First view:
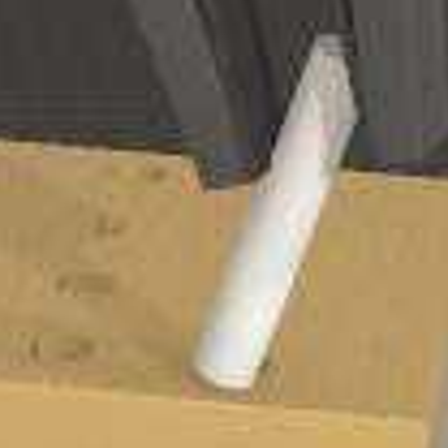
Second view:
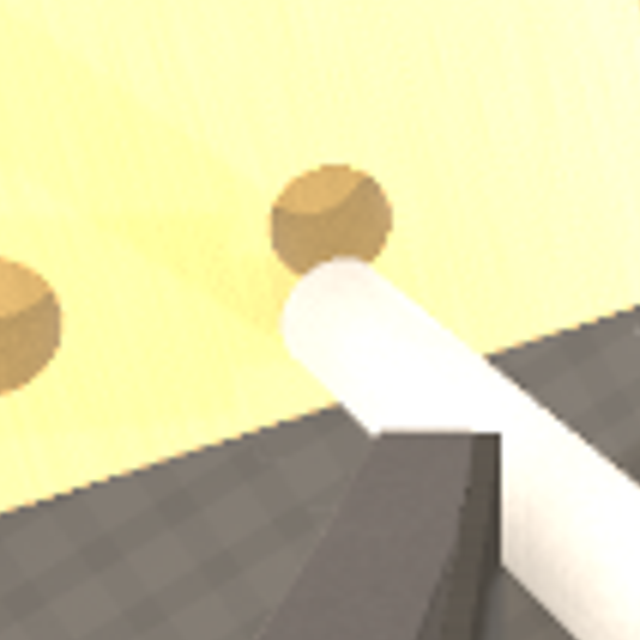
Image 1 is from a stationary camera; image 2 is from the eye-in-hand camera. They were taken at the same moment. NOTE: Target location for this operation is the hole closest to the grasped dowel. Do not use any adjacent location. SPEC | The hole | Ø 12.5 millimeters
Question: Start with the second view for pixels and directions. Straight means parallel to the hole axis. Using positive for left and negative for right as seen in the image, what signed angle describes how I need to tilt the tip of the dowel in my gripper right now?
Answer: -17°
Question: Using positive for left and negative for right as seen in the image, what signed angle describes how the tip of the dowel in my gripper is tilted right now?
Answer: 17°
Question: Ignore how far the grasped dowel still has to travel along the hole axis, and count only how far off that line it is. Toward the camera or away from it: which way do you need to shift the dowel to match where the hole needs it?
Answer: Toward
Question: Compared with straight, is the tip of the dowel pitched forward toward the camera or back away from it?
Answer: The tip is pitched forward toward the camera.
